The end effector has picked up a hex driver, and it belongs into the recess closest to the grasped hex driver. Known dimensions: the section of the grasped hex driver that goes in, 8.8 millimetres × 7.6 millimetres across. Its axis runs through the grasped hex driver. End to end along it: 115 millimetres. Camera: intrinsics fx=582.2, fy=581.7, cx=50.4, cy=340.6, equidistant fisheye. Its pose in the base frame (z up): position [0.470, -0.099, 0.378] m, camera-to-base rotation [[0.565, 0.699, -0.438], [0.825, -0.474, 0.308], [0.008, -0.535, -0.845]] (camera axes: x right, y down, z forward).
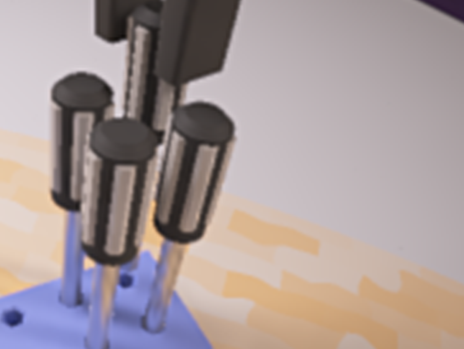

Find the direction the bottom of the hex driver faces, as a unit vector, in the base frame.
[0.02, -0.01, -1.00]

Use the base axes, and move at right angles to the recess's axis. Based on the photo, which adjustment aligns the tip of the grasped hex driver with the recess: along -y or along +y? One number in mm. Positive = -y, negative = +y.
0.0

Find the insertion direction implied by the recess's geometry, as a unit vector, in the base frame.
[0.00, 0.00, -1.00]

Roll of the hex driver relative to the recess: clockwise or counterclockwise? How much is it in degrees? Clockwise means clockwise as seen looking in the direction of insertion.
Unclear from this view: probably between 8° clockwise and 30° counterclockwise. A closer look or another angle would help.

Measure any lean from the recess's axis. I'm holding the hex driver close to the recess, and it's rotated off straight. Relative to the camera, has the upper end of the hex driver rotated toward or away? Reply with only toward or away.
away

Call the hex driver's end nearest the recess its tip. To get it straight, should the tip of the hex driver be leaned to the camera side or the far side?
Lean it 2° to the far side.
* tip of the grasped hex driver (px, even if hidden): [128, 265]
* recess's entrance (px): [125, 279]
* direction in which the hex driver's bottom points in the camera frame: [0.00, 0.56, 0.83]
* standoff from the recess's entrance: 9.3 mm
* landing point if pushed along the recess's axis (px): [125, 279]
